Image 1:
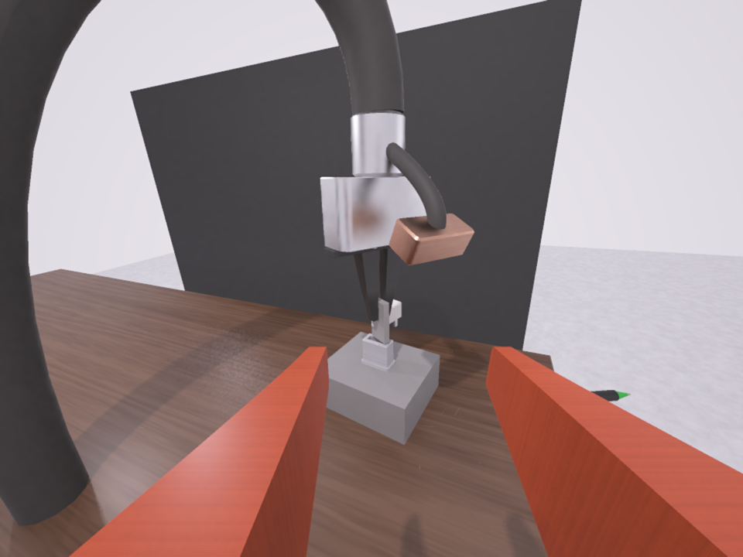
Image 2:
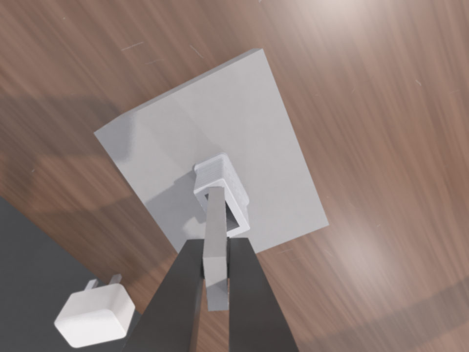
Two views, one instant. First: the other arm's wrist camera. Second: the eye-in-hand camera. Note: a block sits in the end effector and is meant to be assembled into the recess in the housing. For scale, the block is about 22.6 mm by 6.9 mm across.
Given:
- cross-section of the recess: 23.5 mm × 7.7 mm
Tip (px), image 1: (380, 338)
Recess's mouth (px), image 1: (377, 339)
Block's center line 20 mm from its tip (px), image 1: (380, 322)
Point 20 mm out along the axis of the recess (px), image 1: (377, 323)
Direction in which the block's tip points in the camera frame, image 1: [0.03, 0.94, 0.35]
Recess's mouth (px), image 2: (222, 211)
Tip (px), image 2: (218, 208)
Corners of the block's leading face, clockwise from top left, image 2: (209, 187), (224, 186), (226, 228), (212, 229)
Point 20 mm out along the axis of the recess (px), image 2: (222, 237)
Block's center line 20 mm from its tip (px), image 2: (217, 234)
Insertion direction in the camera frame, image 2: [-0.04, -0.42, 0.91]
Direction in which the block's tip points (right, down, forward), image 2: [-0.04, -0.42, 0.91]
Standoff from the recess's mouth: 2.3 mm
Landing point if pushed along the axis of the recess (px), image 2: (218, 206)
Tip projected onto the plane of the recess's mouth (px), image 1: (380, 340)
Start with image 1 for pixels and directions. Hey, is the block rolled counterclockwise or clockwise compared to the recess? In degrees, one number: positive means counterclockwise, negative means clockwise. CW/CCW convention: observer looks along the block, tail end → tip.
-22.8
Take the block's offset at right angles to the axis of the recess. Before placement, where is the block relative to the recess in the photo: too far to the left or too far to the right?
It's too far to the right.
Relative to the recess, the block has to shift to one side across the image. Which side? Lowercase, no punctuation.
left
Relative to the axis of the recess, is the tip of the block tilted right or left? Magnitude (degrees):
0.0 degrees
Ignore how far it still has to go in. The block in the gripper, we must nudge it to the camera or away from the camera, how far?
Away from the camera, 1.2 mm.
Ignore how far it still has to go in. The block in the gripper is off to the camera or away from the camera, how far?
To the camera, 1.2 mm.
